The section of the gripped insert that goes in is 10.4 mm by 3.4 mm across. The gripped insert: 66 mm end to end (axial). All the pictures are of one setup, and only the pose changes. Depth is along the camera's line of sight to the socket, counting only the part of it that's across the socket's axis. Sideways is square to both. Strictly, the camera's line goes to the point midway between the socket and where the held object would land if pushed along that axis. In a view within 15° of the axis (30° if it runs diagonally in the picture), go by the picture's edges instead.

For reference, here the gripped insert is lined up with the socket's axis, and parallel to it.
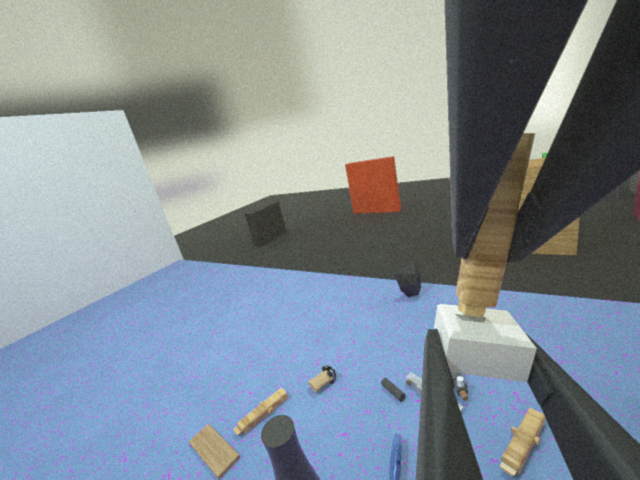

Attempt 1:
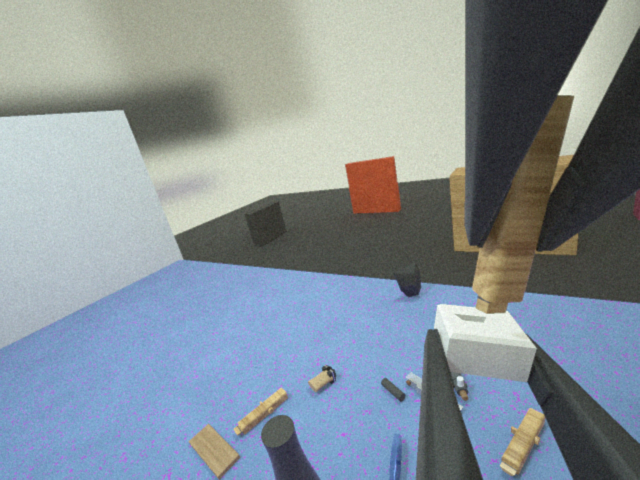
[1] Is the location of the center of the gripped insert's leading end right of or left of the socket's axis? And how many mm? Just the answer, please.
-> 6 mm right
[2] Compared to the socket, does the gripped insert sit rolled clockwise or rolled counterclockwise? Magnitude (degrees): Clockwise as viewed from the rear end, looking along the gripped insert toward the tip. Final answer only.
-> 16° counterclockwise
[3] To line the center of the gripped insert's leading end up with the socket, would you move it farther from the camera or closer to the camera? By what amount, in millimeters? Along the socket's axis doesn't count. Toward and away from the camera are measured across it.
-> 11 mm farther
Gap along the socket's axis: 11 mm

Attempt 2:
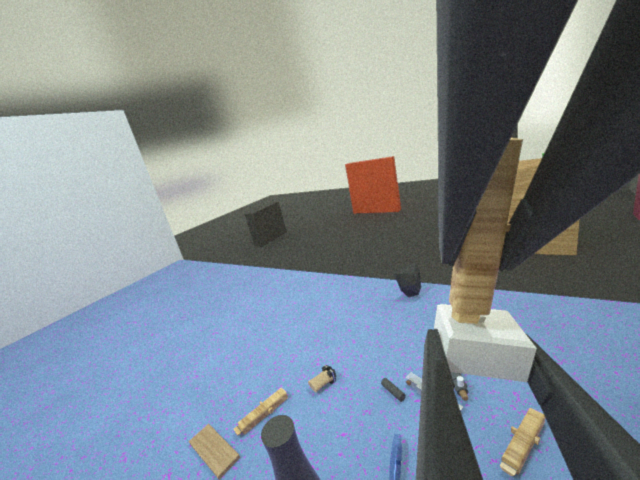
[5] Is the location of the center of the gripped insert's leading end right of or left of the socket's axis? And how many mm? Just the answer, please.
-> 2 mm left
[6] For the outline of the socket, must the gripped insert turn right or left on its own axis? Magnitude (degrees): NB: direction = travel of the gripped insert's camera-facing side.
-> 1° left
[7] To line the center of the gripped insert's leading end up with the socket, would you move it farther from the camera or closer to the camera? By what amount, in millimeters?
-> 3 mm farther
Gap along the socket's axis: 0 mm

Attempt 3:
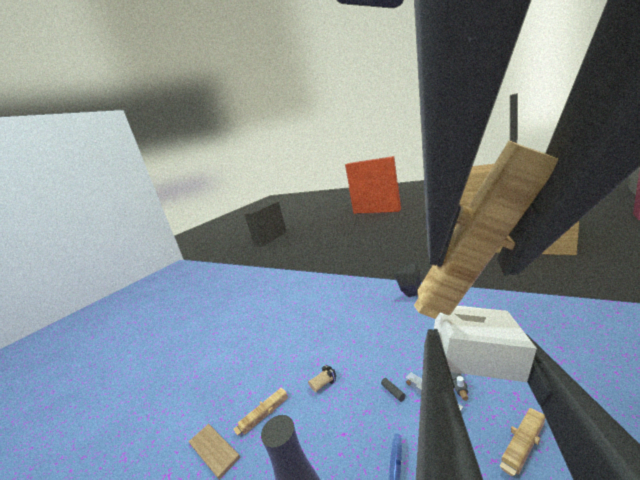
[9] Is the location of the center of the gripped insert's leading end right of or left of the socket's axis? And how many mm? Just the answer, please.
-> 16 mm left
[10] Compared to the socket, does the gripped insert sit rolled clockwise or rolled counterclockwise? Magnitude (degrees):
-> 0°
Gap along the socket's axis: 1 mm

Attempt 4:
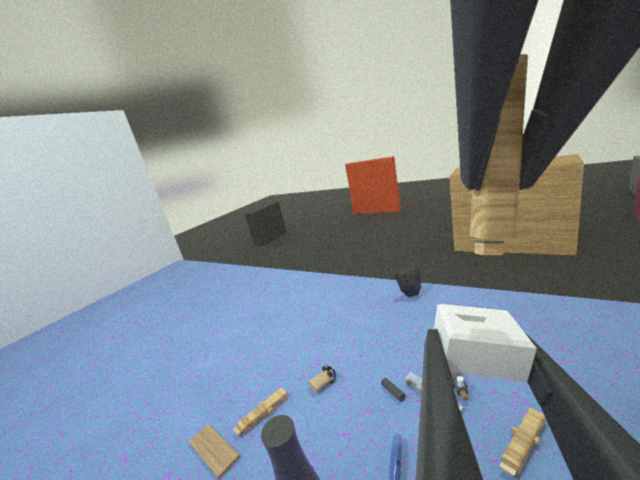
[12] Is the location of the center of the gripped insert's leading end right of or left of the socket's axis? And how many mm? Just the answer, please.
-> 2 mm right
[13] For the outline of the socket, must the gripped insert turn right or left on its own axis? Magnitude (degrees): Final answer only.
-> 7° left
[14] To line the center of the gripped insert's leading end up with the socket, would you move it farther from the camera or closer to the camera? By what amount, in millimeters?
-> 3 mm closer
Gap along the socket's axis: 26 mm

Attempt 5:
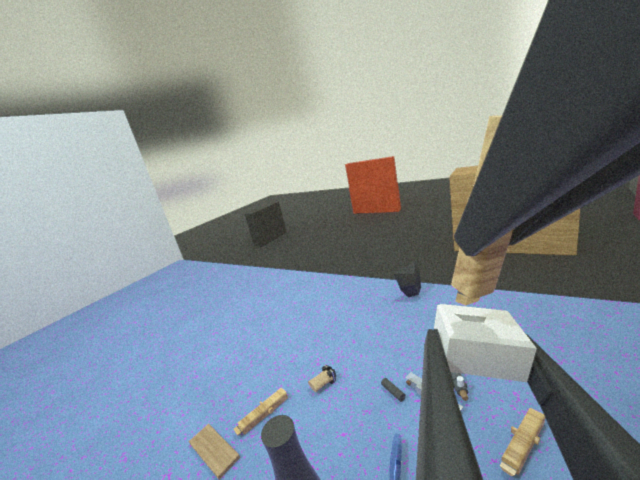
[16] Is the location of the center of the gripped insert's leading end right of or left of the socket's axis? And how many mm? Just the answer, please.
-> 2 mm left
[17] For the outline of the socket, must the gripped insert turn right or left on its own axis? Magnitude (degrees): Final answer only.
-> 33° left
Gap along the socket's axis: 7 mm

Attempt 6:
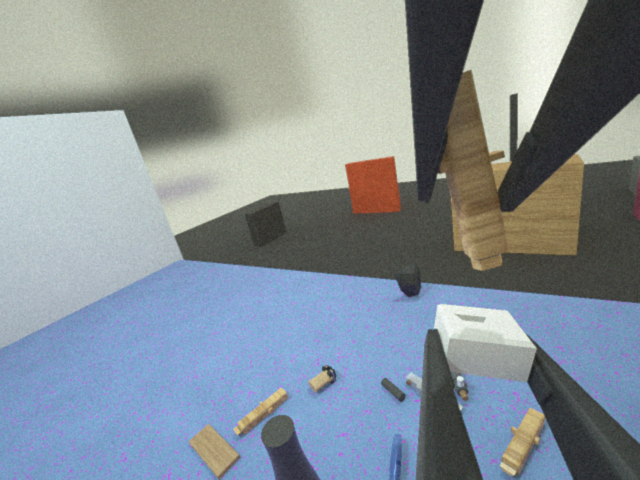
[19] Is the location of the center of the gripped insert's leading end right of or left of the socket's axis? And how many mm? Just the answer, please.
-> 2 mm right
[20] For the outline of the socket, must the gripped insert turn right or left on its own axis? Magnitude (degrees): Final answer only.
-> 5° left
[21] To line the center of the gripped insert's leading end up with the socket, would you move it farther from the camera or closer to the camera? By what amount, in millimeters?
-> 2 mm closer
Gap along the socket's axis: 22 mm
